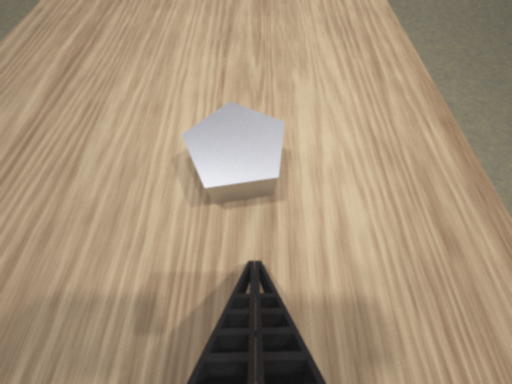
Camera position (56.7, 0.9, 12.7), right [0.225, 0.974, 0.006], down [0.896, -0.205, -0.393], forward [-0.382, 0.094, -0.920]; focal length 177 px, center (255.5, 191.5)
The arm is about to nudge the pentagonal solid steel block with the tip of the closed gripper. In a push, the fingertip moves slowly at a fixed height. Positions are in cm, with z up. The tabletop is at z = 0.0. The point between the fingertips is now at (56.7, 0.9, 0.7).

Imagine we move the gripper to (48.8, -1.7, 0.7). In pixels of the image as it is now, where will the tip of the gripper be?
(198, 169)

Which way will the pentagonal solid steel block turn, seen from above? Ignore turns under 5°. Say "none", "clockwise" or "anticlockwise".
clockwise

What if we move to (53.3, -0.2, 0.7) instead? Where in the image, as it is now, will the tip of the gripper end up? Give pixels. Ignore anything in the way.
(227, 219)

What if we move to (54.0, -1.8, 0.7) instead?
(205, 234)

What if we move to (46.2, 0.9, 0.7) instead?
(227, 136)

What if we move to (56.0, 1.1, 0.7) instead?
(255, 255)

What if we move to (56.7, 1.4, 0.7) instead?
(261, 266)
